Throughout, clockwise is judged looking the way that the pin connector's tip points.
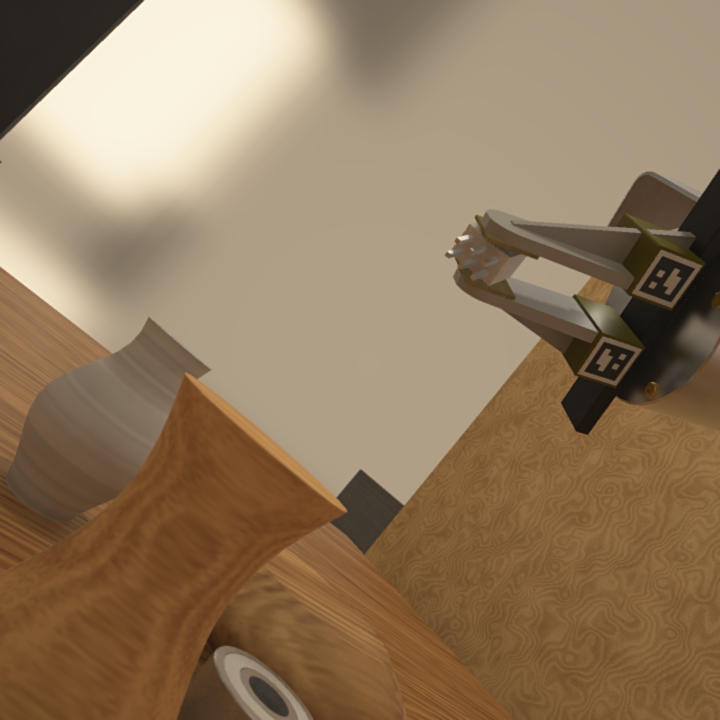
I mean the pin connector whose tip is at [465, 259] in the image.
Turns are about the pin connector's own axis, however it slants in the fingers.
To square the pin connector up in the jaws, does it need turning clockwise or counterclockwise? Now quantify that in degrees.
clockwise, 9°
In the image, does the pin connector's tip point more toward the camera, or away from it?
toward
